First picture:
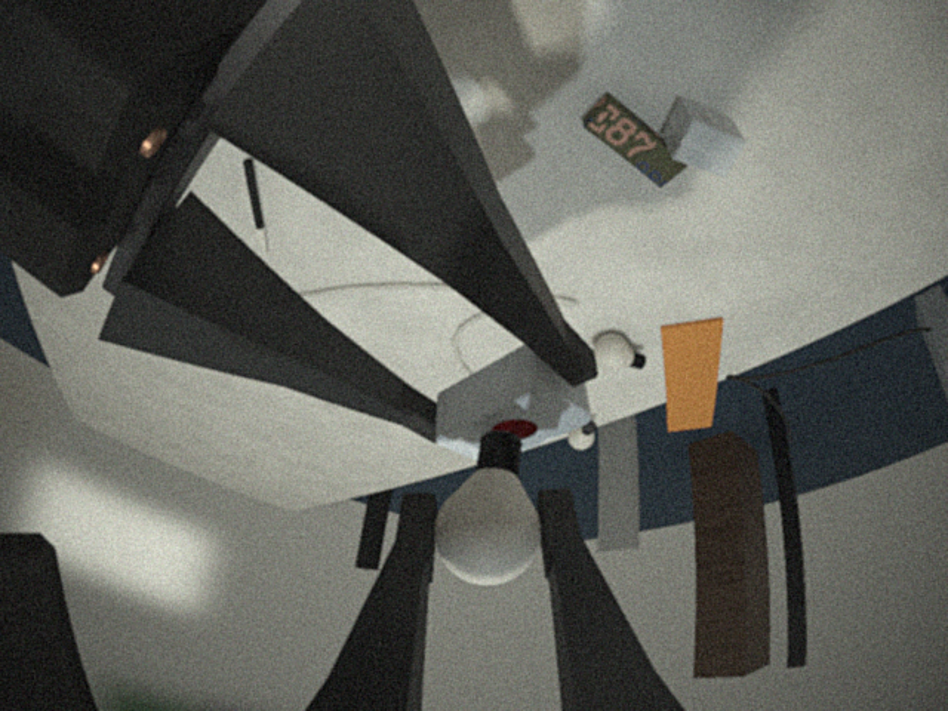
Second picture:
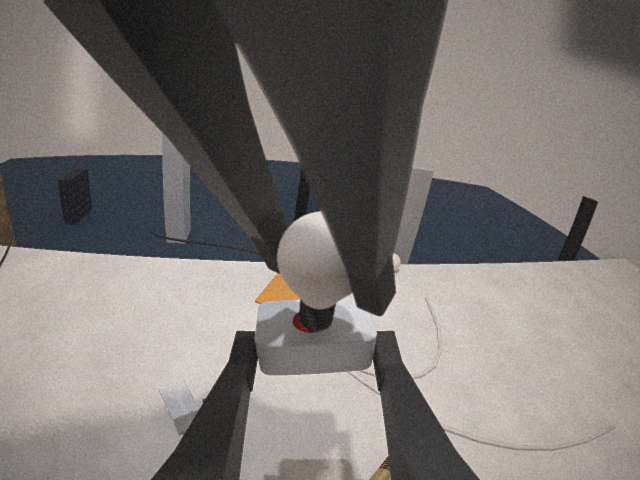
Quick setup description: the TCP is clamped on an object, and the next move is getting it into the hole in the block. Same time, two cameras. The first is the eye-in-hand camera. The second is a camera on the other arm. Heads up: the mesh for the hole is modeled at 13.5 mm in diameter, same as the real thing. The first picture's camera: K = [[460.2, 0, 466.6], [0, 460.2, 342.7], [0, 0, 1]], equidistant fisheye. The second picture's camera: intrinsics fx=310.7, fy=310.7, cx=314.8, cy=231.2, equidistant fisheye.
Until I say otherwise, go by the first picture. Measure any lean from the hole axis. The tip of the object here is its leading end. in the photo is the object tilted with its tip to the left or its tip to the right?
right
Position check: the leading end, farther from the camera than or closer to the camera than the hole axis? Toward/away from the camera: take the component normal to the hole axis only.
closer
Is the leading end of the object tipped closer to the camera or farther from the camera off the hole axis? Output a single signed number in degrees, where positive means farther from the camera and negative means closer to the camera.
5
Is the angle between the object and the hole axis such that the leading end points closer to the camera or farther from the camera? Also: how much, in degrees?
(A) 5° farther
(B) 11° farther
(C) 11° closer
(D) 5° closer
A
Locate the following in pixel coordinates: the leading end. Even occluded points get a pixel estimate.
(501, 440)
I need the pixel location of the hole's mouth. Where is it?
(514, 430)
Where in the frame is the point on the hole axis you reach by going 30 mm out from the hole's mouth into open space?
(520, 532)
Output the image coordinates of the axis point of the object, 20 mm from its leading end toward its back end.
(491, 506)
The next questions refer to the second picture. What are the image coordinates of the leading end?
(315, 318)
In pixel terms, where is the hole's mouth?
(311, 320)
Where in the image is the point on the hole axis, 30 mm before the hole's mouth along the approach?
(309, 246)
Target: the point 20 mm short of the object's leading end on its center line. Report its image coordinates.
(321, 276)
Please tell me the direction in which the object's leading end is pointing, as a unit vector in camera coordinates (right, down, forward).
[-0.08, 0.83, 0.56]
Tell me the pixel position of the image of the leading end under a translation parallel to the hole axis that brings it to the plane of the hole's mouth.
(315, 328)
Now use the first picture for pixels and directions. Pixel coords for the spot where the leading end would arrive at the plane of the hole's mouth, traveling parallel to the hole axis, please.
(500, 427)
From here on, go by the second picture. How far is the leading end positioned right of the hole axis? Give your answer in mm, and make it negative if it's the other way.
2
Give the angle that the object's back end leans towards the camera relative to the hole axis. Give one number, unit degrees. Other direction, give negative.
10
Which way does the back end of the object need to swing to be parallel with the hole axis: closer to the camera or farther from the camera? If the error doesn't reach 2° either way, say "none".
farther
